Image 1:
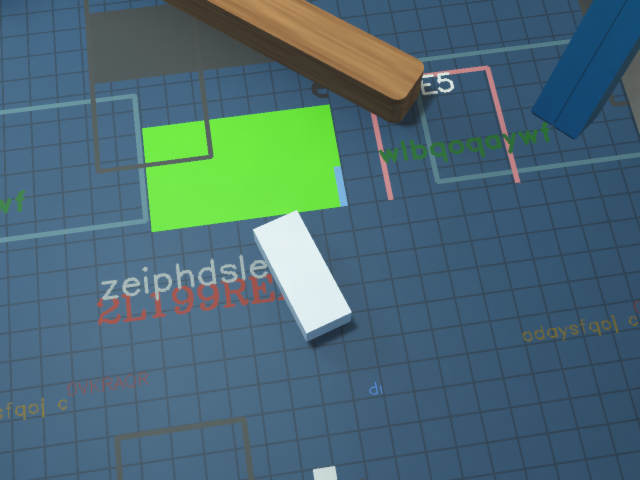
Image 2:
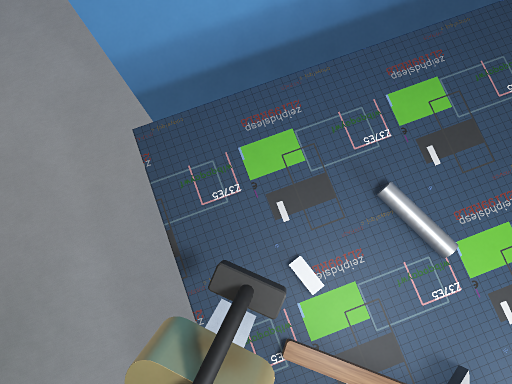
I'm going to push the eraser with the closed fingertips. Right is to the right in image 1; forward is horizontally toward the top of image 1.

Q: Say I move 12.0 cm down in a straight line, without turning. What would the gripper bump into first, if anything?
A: Nothing
